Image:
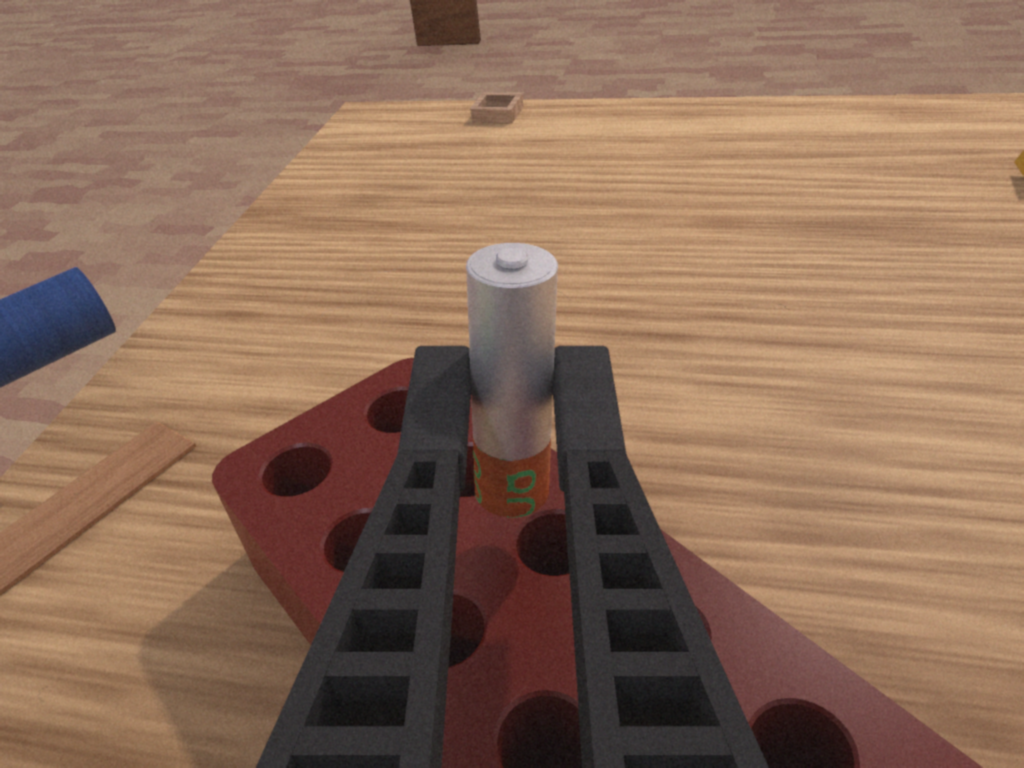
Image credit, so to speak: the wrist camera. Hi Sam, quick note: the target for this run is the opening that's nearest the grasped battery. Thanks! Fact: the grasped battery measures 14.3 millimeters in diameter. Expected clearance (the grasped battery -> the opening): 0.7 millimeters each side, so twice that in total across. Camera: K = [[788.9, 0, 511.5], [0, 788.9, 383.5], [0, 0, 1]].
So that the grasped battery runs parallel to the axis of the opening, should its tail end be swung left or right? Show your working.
Tip at [512, 491]
50 mm back along its center line: [512, 262]
If it were straight, that would be at [483, 272]
The difference has a component of 29.6 px right
At about 6.48 px/mm, that's 29.6 / 6.48 = 4.6 mm
Its tail end leans asin(4.6 / 50) = 5° that way, so its tip points left
=> left
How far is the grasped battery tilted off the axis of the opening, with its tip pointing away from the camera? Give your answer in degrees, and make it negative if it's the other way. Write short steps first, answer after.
Tip at [512, 491]
50 mm back along its center line: [512, 262]
If it were straight, that would be at [483, 272]
The difference has a component of 8.1 px farther from the camera
At about 3.43 px/mm, that's 8.1 / 3.43 = 2.4 mm
Its tail end leans asin(2.4 / 50) = 3° that way, so its tip points closer to the camera
=> -3
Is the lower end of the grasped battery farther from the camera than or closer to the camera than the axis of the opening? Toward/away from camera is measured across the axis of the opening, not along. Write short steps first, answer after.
Tip at [512, 491], opening at [554, 541]
Gap along the axis ≈ 12.1 mm
Pushed straight in, it lands at [517, 531]
Its miss has a component of 13.5 px farther from the camera
Scale that way ≈ 3.93 px/mm
Offset = 13.5 / 3.93 = 3.4 mm
=> farther
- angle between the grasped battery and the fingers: 90°
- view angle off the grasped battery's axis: 45°
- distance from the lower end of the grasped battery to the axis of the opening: 8.1 mm
